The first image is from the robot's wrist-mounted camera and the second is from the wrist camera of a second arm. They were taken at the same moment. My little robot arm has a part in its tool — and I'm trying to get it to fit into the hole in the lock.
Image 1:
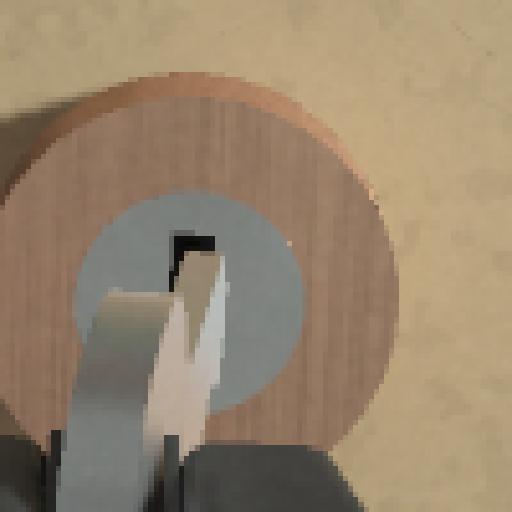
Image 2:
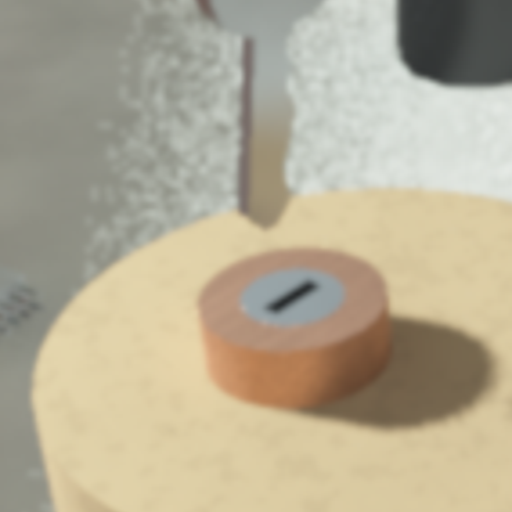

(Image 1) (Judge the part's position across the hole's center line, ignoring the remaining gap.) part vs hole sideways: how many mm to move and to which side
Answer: 0.9 mm, left
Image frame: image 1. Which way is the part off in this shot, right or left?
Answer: It's off to the right.
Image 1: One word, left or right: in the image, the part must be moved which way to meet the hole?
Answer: left
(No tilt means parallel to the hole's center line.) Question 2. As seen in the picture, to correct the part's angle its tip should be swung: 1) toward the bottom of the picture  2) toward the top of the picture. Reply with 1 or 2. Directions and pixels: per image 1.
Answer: 1
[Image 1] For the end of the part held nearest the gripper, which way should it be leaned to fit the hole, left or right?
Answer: right
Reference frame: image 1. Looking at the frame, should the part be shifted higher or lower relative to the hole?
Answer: Lower
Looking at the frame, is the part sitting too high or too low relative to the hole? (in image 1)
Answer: Too high
